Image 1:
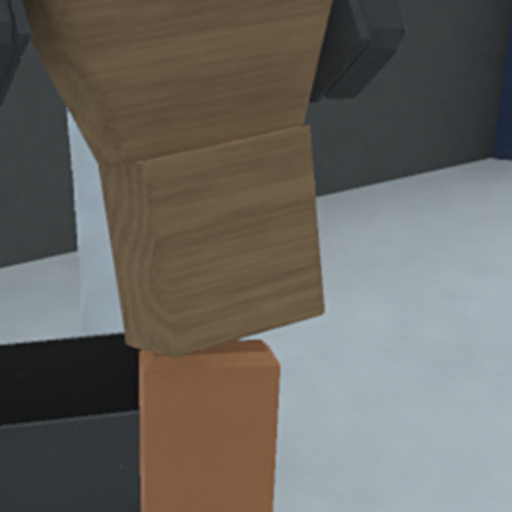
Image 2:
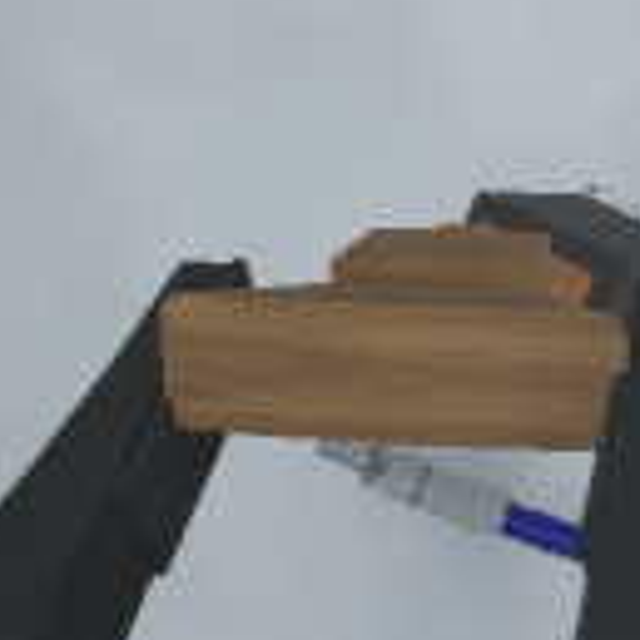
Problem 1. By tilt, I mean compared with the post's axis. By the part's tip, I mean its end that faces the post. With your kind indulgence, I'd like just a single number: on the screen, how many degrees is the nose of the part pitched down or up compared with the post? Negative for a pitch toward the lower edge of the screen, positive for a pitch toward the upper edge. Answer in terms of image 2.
+7°
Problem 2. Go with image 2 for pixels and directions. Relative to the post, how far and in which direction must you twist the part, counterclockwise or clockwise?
Twist it 24° clockwise.
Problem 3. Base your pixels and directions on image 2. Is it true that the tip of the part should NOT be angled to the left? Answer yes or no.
yes
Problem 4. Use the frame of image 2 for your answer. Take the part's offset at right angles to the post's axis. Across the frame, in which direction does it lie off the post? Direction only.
left
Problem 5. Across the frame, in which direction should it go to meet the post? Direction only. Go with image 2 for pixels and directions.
right
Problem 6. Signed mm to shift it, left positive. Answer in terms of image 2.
-2.2 mm
